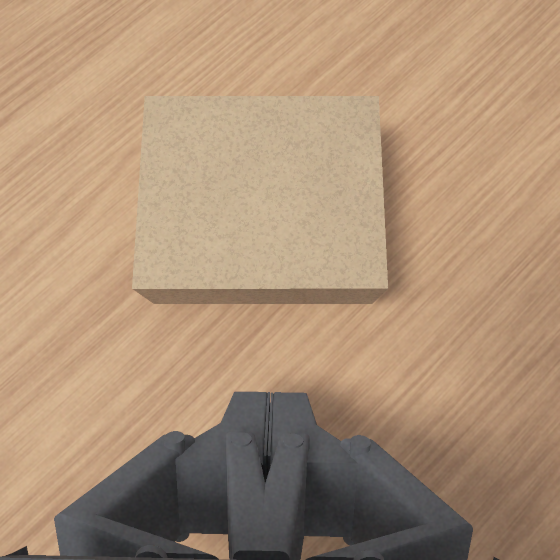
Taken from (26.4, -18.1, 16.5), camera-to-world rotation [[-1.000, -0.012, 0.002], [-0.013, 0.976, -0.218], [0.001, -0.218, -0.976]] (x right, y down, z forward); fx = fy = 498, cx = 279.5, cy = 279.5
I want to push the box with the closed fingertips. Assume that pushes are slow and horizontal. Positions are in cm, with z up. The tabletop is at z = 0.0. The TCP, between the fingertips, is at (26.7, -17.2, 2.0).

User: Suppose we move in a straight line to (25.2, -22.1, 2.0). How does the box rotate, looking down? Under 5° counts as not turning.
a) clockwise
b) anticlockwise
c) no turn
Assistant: b

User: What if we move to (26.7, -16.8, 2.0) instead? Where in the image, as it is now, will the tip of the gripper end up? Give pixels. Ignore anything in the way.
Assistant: (269, 437)

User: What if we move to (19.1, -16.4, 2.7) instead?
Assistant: (557, 462)

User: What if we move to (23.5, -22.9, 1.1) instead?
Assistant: (373, 238)

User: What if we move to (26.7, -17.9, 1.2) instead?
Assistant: (271, 395)

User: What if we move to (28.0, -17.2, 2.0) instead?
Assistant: (224, 424)
